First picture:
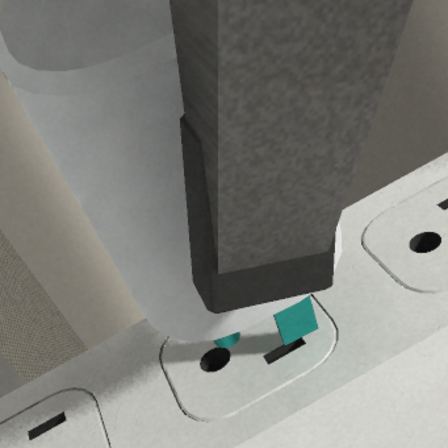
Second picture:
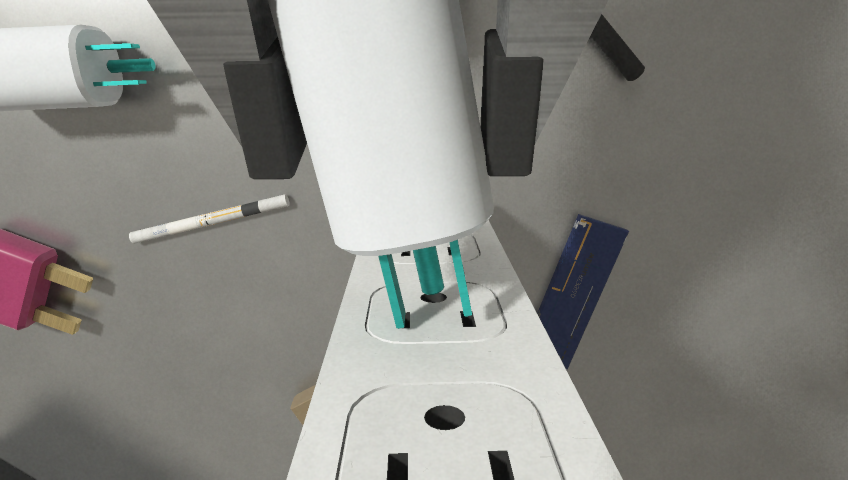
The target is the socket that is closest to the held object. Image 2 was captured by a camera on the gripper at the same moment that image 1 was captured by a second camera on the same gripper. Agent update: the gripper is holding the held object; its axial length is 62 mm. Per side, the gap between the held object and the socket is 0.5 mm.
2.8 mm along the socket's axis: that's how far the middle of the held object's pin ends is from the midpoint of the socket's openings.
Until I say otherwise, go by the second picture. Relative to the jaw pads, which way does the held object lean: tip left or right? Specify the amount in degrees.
right, 11°

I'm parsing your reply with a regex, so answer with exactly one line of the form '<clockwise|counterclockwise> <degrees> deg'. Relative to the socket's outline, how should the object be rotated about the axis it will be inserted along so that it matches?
counterclockwise 2 deg

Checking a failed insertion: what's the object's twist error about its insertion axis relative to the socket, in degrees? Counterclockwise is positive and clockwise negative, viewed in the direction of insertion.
-2°

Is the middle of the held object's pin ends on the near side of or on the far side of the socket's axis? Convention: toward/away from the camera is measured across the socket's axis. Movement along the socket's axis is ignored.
near side

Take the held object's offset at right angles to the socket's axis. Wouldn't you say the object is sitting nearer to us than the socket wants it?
Yes

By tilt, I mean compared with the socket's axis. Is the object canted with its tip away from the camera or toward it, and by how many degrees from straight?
Tip away from the camera, 2°

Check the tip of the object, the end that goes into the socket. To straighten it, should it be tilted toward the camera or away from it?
Toward the camera

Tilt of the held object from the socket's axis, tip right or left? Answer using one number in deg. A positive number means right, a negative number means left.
+11
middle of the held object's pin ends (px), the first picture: (258, 323)
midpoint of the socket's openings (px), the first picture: (244, 343)
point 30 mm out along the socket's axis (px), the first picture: (176, 207)
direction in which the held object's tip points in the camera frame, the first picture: [0.22, 0.59, 0.78]
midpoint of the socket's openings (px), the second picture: (434, 308)
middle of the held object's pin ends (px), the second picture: (433, 303)
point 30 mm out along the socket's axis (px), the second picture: (433, 163)
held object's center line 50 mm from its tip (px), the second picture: (375, 40)
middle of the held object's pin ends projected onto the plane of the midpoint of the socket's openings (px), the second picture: (434, 316)
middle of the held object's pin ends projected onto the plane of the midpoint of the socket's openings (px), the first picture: (263, 333)
